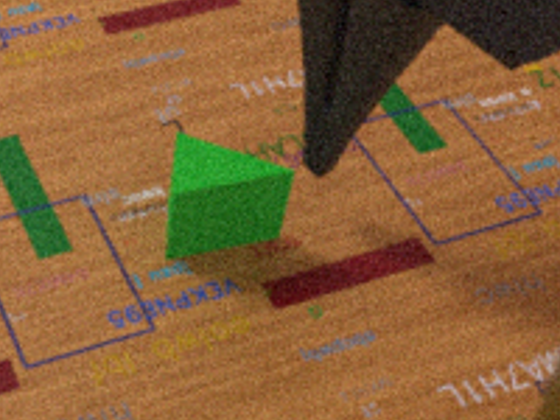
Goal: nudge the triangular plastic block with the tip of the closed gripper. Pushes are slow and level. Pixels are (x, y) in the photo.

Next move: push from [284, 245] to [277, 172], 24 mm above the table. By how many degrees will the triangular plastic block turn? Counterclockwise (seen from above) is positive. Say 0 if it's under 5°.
37
